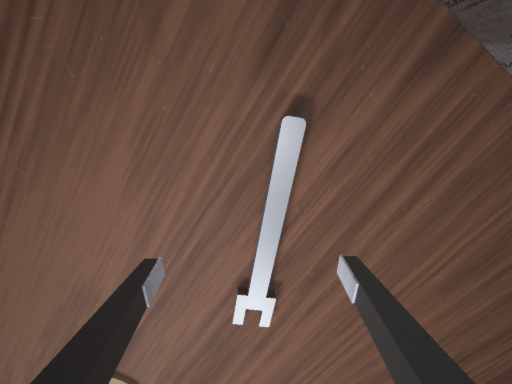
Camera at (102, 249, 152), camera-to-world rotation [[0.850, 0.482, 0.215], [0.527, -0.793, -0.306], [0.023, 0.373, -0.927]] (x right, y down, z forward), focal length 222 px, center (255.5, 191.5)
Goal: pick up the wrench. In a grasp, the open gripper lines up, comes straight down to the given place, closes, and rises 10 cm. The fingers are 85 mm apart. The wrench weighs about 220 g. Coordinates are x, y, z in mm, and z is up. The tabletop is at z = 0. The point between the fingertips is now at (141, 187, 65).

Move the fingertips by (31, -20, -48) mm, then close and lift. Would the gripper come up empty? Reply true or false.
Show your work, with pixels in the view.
Open fingertips: (215, 257) and (329, 255)
Their height above the table: 16 mm
Way in: clear.
Between the pads: nothing. They close 8 mm short of it.
Answer: true

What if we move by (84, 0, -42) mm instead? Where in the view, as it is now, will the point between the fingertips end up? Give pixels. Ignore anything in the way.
(347, 273)
